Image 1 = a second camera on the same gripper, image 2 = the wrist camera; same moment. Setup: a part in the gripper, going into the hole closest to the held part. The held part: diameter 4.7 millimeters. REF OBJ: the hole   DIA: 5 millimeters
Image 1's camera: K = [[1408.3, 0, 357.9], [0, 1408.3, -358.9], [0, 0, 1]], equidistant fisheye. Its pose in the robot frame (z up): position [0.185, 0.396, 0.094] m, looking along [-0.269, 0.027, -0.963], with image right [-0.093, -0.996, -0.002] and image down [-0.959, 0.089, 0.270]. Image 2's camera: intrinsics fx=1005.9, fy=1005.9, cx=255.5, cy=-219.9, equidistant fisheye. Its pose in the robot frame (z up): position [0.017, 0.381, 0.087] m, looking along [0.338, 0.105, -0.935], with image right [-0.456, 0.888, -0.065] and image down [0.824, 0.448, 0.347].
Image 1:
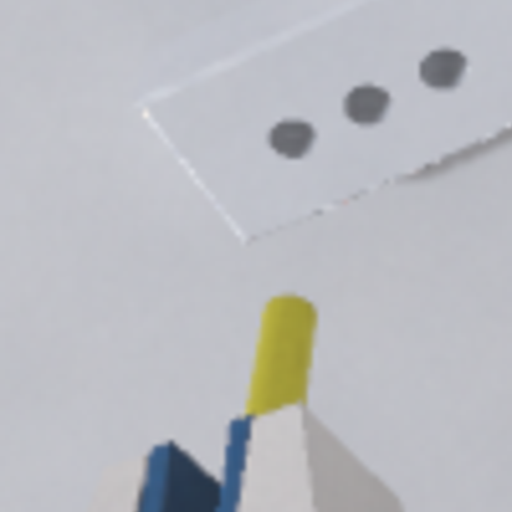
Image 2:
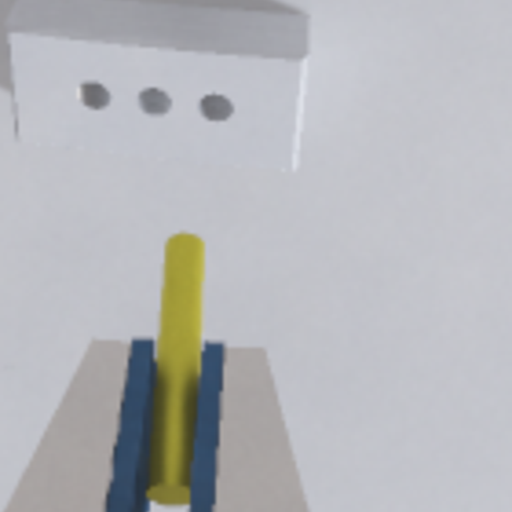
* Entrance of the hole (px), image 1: (293, 139)
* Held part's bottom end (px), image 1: (290, 313)
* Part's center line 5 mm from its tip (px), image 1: (283, 355)
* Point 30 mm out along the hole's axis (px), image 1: (278, 344)
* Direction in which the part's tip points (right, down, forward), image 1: [0.07, -0.31, 0.95]
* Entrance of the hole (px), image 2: (215, 108)
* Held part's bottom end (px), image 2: (185, 246)
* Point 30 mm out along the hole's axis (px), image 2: (190, 267)
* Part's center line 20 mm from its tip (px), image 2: (177, 381)
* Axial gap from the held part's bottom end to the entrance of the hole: 26.6 mm
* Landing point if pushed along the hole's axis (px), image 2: (208, 107)
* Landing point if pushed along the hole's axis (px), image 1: (301, 135)
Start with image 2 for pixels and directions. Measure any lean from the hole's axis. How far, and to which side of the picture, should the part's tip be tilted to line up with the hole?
4° to the right
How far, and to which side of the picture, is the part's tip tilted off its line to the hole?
4° to the left
